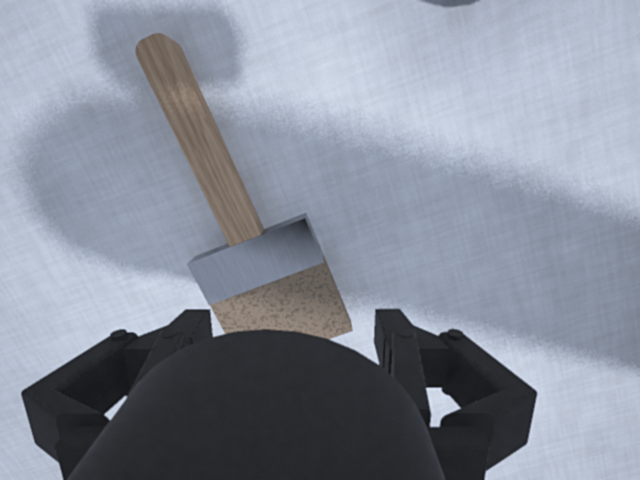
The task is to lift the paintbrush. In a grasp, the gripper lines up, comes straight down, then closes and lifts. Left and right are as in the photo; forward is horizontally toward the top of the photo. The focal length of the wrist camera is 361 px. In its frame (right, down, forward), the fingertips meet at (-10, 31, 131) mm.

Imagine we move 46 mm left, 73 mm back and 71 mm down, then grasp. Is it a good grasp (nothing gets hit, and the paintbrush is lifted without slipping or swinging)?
No.

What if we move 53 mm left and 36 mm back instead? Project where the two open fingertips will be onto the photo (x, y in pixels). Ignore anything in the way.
(84, 407) and (235, 407)

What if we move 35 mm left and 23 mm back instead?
(126, 378) and (280, 378)
